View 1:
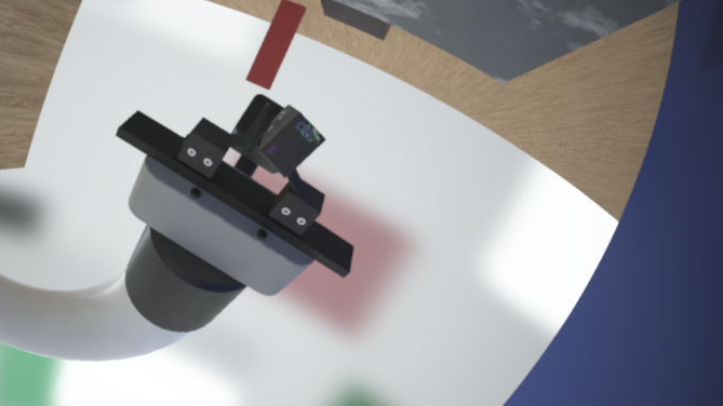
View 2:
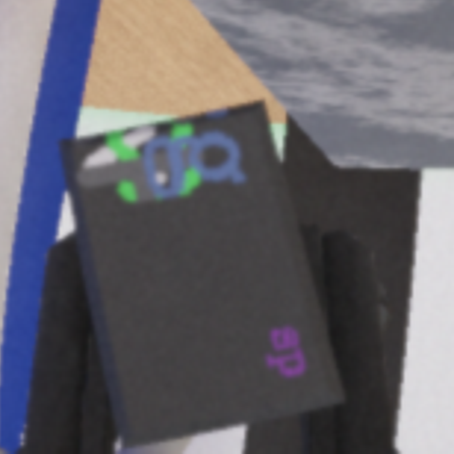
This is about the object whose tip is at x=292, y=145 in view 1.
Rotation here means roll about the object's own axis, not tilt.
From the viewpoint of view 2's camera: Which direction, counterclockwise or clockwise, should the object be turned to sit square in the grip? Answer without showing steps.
clockwise
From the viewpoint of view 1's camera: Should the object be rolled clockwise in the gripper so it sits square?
no
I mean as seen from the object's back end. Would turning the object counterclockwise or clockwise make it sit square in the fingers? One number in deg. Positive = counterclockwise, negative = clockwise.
-12.9
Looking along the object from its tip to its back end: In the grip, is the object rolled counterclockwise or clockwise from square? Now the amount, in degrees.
12.9° clockwise
